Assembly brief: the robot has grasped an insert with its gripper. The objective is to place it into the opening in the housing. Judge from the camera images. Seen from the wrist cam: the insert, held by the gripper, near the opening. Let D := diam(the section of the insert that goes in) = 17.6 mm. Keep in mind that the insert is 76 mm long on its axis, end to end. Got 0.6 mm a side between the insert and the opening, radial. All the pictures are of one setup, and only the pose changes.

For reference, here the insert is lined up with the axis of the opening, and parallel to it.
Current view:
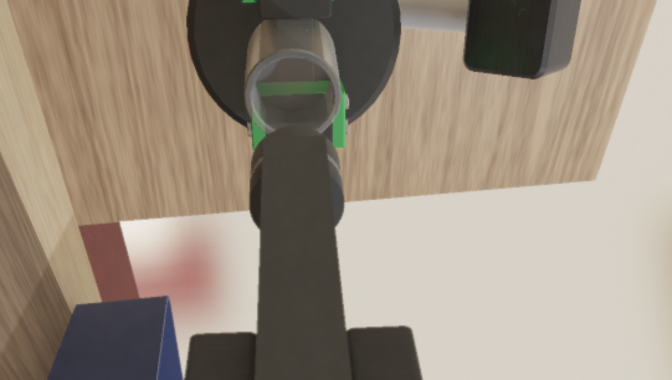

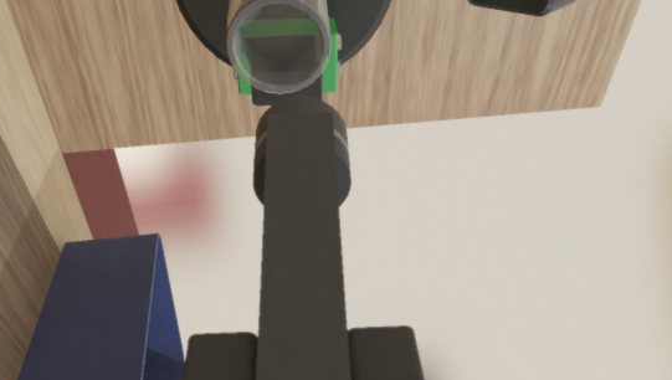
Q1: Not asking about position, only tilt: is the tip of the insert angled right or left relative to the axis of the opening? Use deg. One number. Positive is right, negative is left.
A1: 1
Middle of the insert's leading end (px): (301, 134)

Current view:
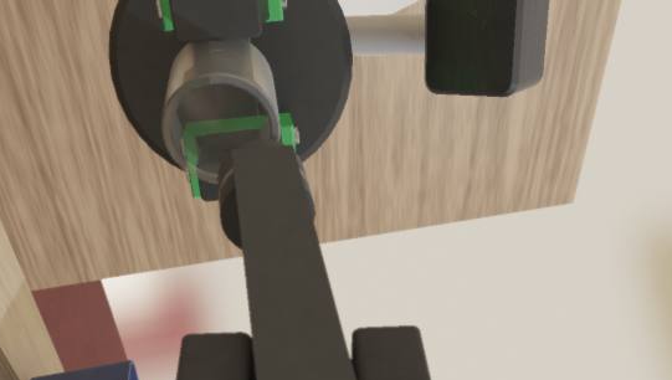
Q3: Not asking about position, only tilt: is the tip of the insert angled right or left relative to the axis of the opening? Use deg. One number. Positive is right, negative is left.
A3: -2
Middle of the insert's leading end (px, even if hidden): (261, 177)

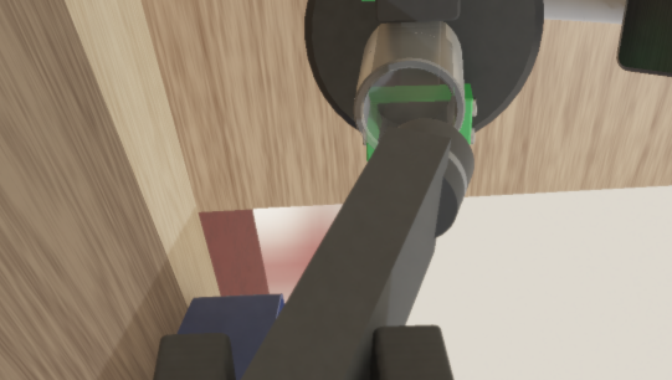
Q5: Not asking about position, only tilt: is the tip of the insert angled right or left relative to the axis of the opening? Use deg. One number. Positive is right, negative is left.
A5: 14
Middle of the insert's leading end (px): (429, 157)

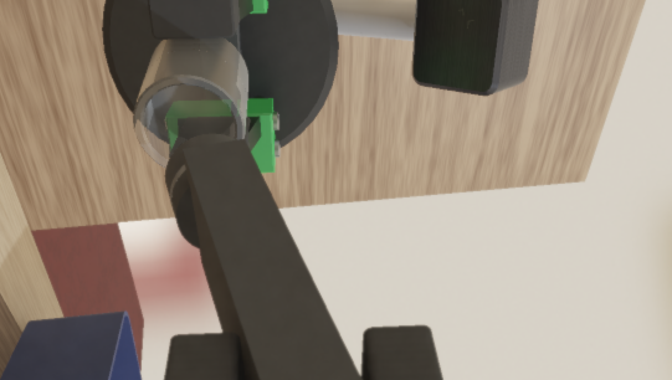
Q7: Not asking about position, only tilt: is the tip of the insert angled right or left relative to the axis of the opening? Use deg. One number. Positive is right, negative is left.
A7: -15
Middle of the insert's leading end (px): (209, 172)

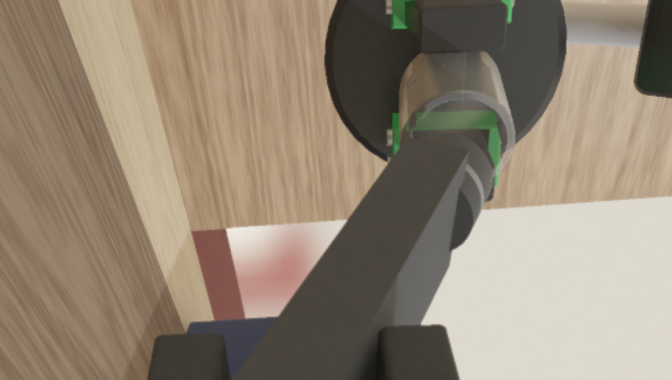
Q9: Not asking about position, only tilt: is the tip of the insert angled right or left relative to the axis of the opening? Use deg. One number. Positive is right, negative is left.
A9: 20
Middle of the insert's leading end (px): (448, 172)

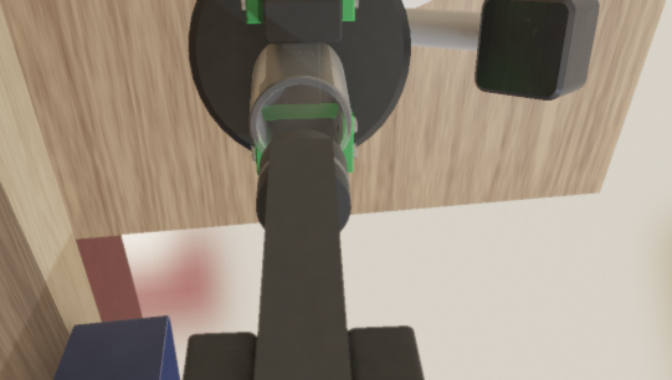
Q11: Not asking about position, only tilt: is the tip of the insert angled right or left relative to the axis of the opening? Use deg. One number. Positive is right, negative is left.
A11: 1
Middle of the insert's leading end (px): (303, 167)

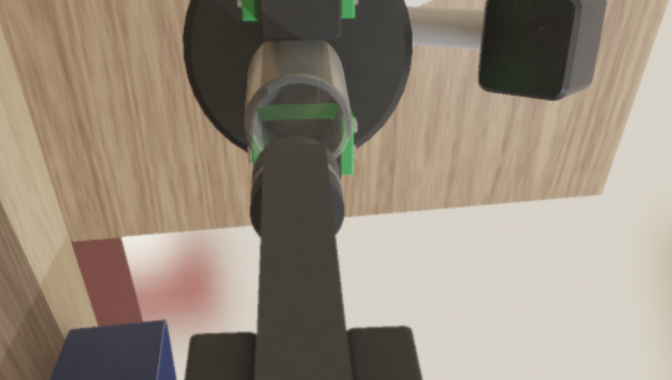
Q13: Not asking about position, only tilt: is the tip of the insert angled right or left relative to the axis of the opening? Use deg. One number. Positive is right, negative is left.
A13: 0
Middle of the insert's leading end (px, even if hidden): (295, 174)
